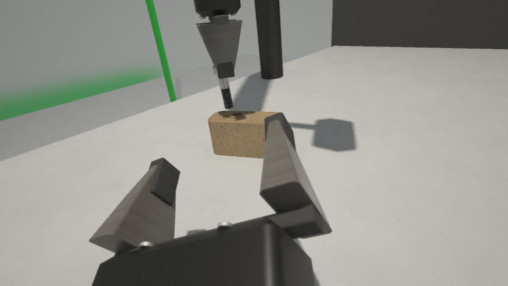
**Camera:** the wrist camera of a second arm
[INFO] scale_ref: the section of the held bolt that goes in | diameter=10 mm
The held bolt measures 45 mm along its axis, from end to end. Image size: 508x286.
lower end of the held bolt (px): (229, 107)
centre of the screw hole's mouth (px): (236, 114)
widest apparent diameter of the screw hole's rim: 11 px
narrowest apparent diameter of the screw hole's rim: 4 px
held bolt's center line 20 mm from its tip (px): (225, 89)
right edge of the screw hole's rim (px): (242, 113)
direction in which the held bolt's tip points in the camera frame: [0.16, 0.87, 0.47]
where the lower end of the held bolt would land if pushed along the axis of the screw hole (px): (230, 115)
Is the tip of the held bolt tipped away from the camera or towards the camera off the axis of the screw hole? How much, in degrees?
0.5° away
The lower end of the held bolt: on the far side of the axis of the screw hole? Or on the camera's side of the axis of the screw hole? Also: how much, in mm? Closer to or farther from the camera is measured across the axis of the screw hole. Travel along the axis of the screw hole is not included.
Unclear from this view: somewhere between 6.0 mm to the camera's side and 7.0 mm to the far side. A closer look or another angle would help.
